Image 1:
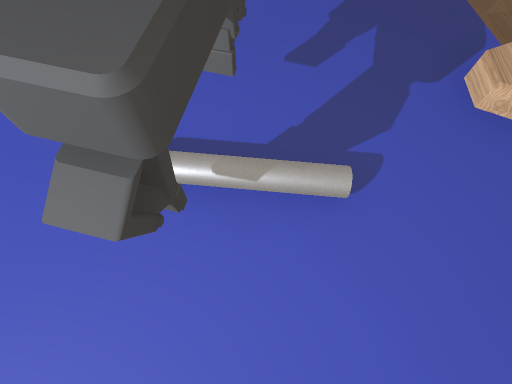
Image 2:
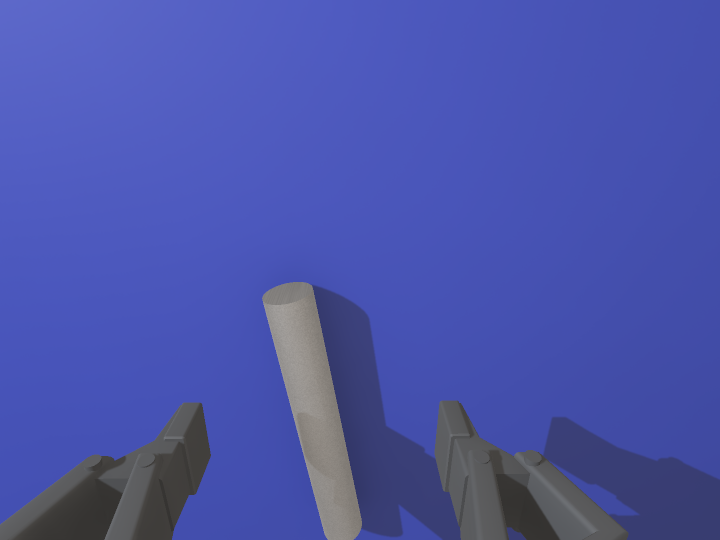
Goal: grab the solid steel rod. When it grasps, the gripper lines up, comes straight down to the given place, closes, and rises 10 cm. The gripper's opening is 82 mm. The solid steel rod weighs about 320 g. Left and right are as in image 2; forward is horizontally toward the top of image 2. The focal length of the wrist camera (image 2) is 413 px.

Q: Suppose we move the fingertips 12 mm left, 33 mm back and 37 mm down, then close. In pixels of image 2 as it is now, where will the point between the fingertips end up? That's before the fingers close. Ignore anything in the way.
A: (305, 426)

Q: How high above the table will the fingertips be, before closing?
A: 5 mm

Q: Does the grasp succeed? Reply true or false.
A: true

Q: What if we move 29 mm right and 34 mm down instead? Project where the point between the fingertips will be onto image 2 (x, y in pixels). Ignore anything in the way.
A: (393, 369)

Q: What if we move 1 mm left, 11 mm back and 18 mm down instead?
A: (322, 418)

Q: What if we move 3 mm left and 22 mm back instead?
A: (315, 474)

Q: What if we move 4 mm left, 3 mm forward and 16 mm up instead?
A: (307, 456)

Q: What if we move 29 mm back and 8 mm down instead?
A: (326, 469)
